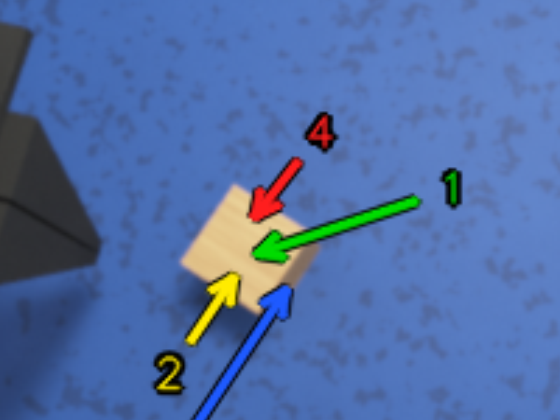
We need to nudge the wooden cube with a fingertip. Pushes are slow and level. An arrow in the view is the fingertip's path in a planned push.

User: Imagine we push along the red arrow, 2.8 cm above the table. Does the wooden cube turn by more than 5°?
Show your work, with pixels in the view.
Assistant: The push goes from (297, 162) to (255, 215).
In the view, it goes mostly down.
The center of mass is at (254, 254). Projected to the push's height, it's at (249, 250).
The push's line passes left of the center of mass.
Pushing down, left of the center of mass, turns it counterclockwise.
Answer: Yes
